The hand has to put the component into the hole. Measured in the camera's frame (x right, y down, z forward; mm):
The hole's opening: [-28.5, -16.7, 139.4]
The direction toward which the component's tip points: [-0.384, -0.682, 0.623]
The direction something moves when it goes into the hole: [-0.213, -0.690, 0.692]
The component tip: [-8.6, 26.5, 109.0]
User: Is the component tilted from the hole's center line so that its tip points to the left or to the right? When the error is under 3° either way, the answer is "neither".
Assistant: Left
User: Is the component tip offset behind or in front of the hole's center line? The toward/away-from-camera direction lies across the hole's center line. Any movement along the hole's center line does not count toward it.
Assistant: Behind
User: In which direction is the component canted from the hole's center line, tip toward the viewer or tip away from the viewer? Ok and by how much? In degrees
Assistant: 3° toward
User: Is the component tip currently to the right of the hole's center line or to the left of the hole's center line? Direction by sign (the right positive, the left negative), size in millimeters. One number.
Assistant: 8.3
